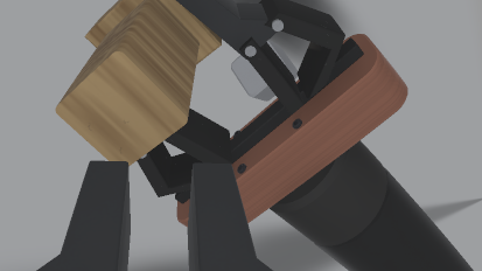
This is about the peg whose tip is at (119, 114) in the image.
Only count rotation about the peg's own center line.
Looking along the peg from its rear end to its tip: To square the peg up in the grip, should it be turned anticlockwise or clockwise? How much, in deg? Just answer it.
Clockwise, 6.2 deg

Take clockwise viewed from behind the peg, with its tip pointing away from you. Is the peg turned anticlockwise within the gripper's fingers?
Yes

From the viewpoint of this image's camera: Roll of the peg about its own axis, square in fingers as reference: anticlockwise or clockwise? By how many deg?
Clockwise, 6.2 deg
